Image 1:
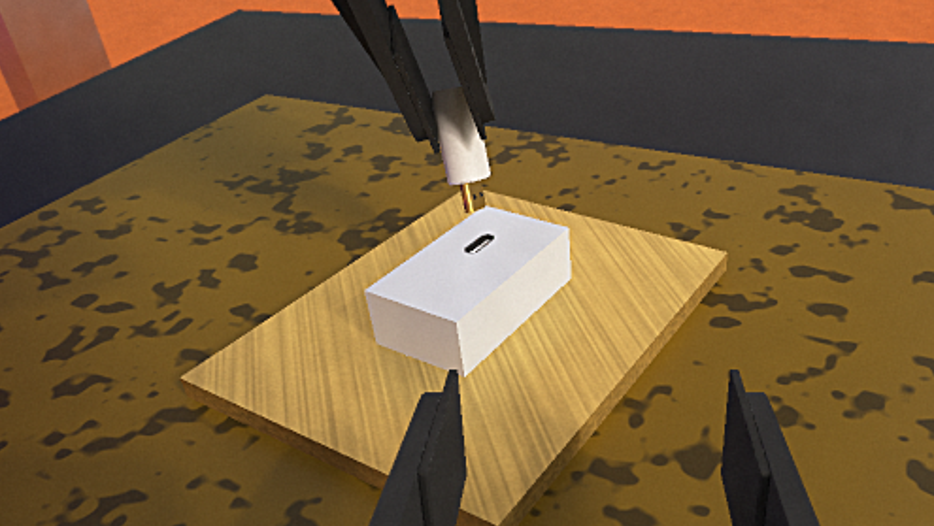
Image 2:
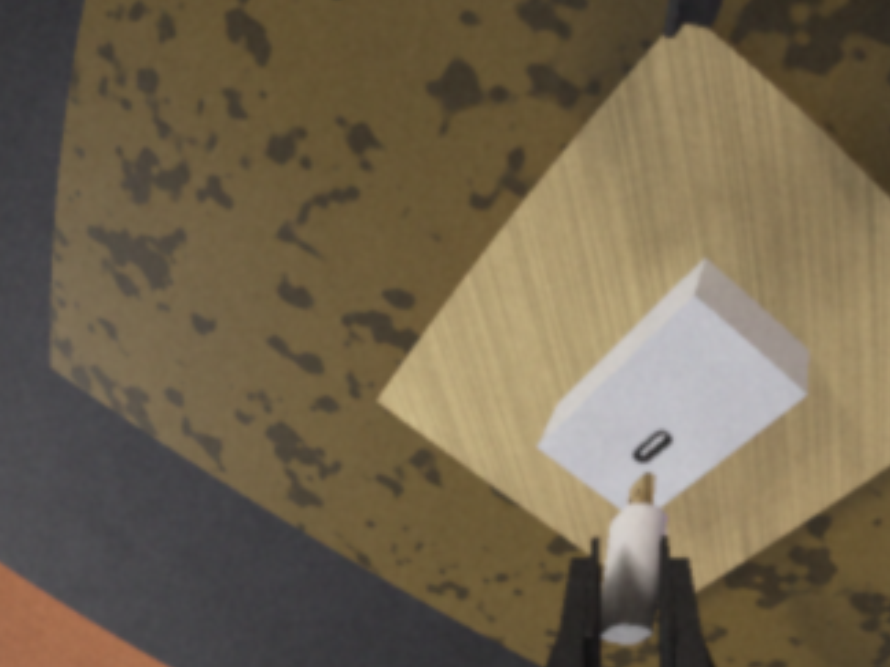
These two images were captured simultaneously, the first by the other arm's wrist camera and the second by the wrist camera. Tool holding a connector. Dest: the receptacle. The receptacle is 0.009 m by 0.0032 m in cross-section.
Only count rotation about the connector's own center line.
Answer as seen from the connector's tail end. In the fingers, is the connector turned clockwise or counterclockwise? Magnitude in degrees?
Clockwise, 21 degrees
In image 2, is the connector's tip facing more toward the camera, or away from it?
Away
